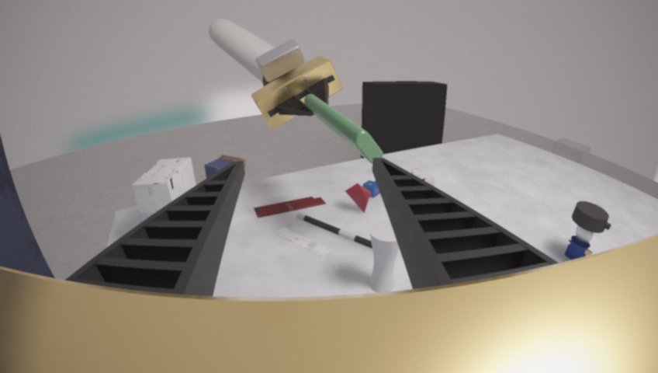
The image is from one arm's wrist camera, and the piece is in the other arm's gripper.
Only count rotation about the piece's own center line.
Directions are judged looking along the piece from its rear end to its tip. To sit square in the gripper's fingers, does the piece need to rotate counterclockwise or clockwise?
Counterclockwise

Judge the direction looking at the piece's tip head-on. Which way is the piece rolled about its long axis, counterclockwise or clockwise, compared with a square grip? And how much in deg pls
13 deg counterclockwise

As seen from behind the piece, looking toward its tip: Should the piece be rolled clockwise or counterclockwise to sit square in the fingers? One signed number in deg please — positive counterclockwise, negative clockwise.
13
